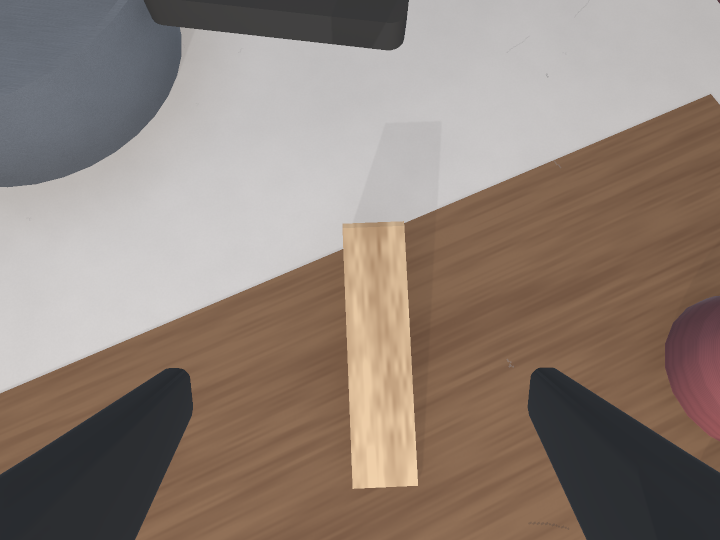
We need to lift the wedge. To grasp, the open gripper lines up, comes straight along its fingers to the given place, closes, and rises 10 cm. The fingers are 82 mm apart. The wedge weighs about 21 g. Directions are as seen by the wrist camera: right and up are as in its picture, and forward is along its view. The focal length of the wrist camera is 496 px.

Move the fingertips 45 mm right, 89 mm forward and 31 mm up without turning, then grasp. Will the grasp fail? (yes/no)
yes

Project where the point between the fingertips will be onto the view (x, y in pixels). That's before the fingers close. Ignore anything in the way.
[466, 266]

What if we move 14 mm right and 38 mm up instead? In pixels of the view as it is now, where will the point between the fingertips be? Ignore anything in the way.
[416, 235]

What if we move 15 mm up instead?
[360, 330]

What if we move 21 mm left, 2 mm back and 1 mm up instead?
[270, 391]

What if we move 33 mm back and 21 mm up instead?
[360, 316]

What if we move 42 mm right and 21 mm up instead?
[531, 305]

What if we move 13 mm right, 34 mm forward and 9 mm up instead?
[402, 335]

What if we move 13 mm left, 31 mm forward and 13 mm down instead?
[316, 410]

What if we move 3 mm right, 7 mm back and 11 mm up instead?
[372, 349]
